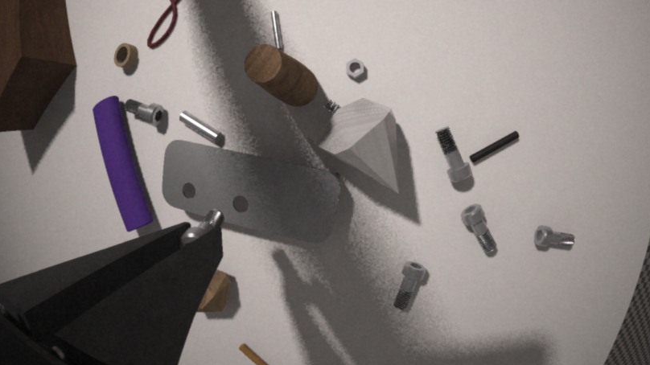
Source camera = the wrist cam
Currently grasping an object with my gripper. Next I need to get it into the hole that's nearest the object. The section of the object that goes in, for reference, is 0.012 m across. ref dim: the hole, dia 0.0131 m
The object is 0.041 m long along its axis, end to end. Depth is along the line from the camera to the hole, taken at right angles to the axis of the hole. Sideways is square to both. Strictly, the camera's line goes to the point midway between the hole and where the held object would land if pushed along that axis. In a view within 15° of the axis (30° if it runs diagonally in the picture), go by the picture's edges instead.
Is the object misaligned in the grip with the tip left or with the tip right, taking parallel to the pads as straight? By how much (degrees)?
7° left
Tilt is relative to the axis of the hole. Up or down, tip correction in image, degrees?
Down 11°
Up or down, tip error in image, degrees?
Up 11°
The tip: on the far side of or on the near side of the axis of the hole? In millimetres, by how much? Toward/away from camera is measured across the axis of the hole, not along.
1.4 mm to the far side
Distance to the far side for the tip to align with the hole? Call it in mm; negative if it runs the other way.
-1.4
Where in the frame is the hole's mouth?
(240, 204)
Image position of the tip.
(216, 217)
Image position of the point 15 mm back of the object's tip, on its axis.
(208, 227)
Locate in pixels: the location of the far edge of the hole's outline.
(234, 208)
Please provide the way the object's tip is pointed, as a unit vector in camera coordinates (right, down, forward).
[-0.17, -0.31, 0.93]
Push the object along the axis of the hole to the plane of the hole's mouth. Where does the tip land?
(238, 203)
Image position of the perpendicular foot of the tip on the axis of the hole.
(218, 217)
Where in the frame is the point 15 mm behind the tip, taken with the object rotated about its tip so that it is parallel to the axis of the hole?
(205, 223)
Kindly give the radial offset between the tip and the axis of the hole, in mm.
1.9
